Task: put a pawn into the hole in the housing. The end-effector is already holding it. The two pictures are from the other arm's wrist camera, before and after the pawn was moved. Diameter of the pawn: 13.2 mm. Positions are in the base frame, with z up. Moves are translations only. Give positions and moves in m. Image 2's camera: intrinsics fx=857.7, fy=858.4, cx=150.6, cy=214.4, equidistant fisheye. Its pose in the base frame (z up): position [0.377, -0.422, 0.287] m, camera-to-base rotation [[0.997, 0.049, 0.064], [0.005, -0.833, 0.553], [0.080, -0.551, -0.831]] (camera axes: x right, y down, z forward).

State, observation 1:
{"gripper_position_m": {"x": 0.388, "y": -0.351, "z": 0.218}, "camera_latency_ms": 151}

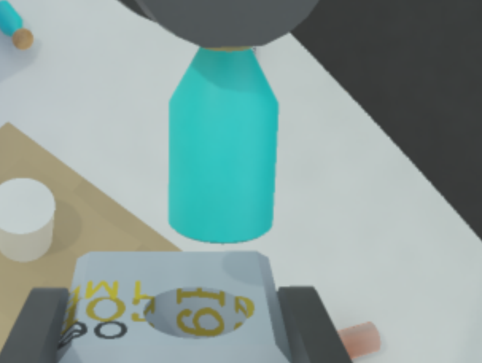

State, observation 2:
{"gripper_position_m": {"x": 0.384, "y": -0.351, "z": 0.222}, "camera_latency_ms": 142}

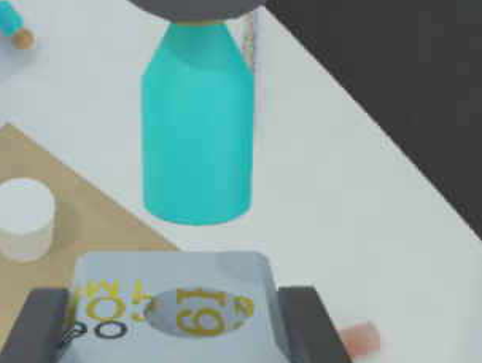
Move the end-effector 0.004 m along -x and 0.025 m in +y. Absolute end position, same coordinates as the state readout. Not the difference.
{"x": 0.380, "y": -0.326, "z": 0.222}
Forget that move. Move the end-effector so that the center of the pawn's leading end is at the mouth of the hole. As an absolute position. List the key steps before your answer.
Now at {"x": 0.384, "y": -0.351, "z": 0.222}
Move by {"x": 0.001, "y": -0.008, "z": -0.012}
x: 0.384 + 0.001 = 0.385
y: -0.351 - 0.008 = -0.359
z: 0.222 - 0.012 = 0.210
So: {"x": 0.385, "y": -0.359, "z": 0.210}
